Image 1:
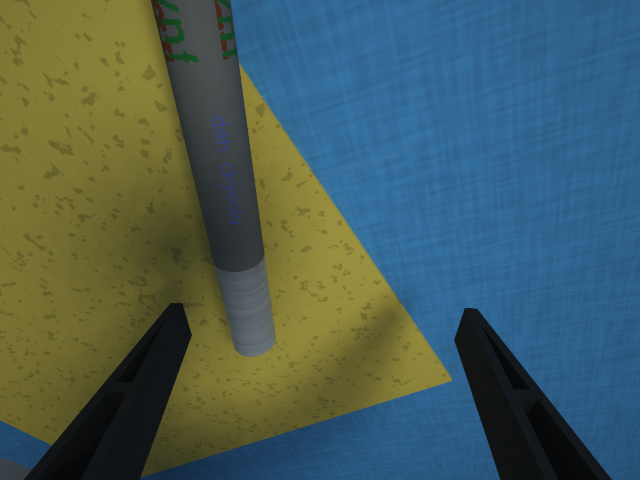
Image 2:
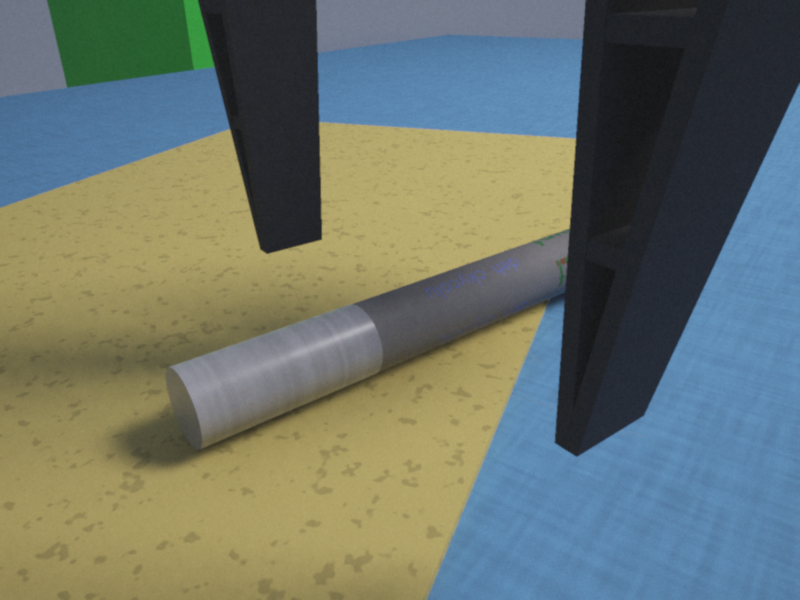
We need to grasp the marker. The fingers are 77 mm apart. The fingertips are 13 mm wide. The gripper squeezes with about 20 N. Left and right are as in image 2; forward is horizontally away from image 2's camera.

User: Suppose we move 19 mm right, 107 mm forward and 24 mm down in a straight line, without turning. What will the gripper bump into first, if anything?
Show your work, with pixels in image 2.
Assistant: Path of the gripper's tip: (405, 312) to (461, 228)
Height above the table: 28 mm to 4 mm
After 89 mm, a finger hits the marker at (537, 286).
Answer: The marker
